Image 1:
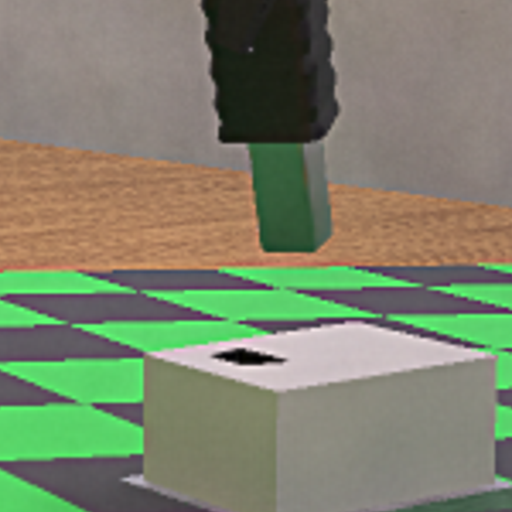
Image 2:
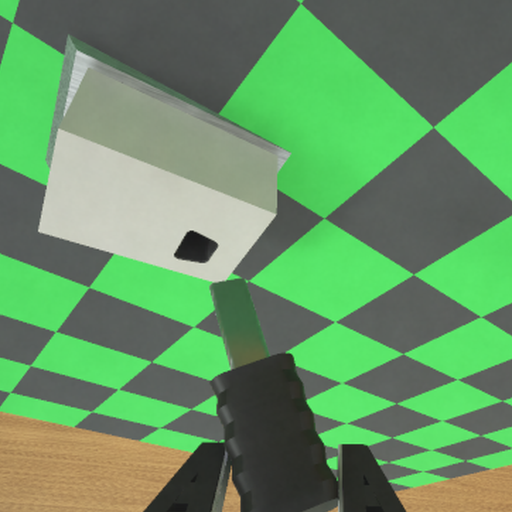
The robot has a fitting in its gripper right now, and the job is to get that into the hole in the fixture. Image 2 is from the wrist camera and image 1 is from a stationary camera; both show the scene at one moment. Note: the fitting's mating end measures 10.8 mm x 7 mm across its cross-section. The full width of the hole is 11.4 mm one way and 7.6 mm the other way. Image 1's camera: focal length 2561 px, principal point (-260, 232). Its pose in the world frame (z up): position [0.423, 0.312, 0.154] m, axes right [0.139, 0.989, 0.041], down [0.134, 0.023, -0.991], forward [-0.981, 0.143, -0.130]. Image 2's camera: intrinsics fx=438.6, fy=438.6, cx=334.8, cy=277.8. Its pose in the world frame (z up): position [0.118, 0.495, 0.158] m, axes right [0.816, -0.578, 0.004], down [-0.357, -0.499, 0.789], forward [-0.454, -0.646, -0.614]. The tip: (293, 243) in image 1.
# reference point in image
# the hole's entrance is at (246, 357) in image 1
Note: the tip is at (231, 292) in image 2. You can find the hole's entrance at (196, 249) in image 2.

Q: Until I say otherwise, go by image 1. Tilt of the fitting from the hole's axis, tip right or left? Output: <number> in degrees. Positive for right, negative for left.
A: 7

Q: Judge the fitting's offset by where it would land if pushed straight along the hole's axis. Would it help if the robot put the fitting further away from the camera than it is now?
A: Yes

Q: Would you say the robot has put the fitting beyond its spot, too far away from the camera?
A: No
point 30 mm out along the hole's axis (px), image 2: (179, 361)
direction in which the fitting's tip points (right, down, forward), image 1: [0.19, 0.90, 0.40]
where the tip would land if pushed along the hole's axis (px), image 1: (291, 378)
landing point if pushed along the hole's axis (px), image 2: (237, 217)

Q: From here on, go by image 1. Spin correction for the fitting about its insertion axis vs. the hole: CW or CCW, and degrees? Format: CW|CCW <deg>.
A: CW 35
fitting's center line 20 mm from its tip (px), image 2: (257, 382)
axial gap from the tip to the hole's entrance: 20.7 mm
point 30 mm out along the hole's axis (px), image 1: (248, 167)

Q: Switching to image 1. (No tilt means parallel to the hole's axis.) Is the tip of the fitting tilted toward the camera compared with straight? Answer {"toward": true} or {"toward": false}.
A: {"toward": false}
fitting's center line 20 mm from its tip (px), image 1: (278, 120)

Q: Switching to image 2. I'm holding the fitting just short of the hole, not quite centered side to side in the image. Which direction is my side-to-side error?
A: Rightward.

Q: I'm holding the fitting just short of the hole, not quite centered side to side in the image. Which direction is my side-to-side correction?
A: Leftward.

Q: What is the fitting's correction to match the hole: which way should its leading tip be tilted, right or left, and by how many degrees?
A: Right, 17 degrees

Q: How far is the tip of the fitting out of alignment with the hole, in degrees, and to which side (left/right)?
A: 17 degrees, left
